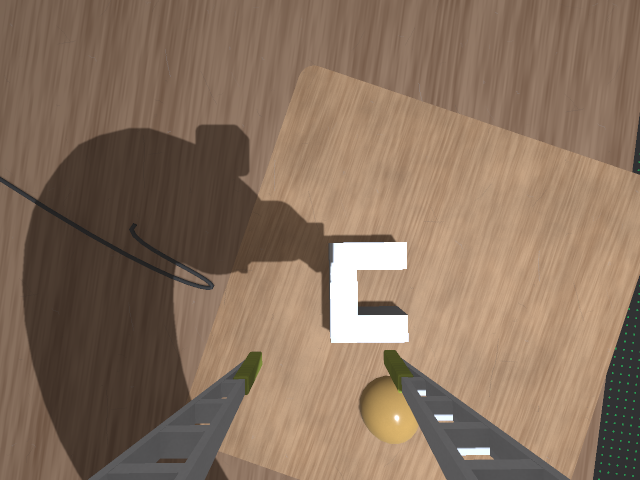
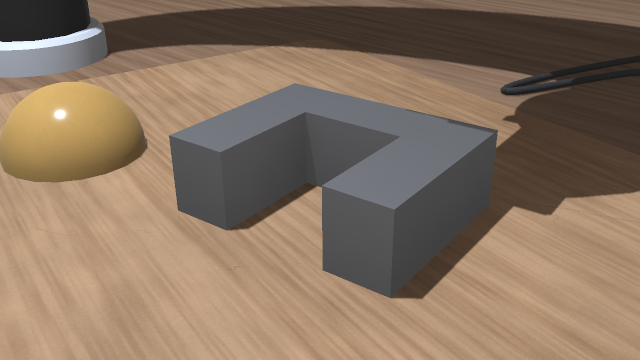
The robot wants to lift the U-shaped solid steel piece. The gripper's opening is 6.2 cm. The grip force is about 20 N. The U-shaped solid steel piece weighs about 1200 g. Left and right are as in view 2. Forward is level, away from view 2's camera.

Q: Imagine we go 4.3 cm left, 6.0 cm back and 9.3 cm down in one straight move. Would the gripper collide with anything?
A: No
